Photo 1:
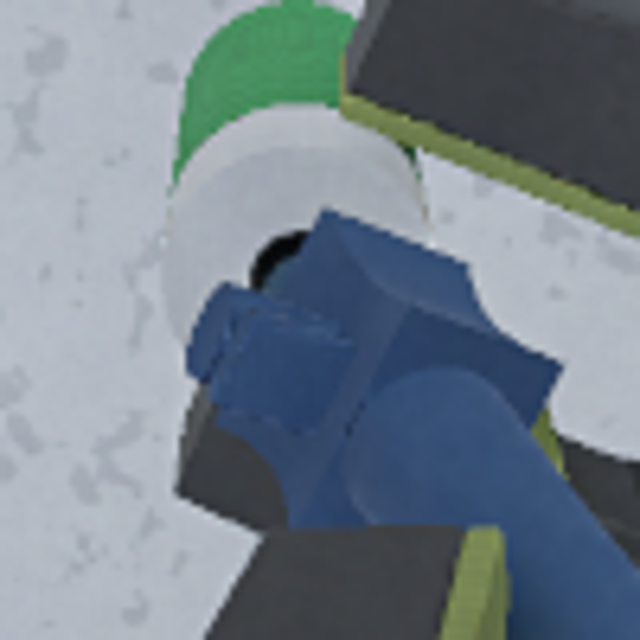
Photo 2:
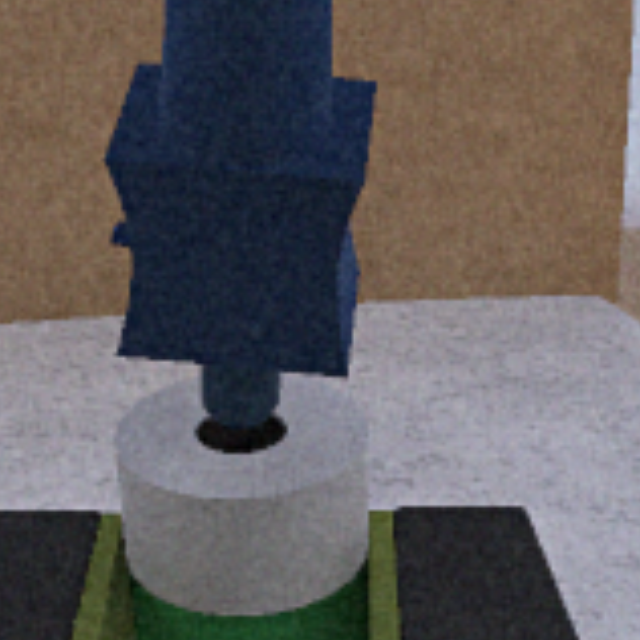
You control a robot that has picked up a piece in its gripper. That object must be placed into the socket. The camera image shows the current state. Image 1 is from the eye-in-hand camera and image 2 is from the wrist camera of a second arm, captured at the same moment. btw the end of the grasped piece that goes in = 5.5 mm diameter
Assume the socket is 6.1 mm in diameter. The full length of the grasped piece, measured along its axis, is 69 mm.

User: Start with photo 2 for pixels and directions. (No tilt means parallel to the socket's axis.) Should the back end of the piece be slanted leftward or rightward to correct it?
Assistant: It should be slanted leftward.
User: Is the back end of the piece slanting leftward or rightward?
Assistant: It slants rightward.
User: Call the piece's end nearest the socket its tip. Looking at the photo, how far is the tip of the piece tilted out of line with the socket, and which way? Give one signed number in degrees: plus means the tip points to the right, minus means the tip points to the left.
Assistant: -3°
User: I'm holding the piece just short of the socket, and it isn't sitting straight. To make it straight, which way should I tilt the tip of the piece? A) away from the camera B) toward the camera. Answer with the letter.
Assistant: B
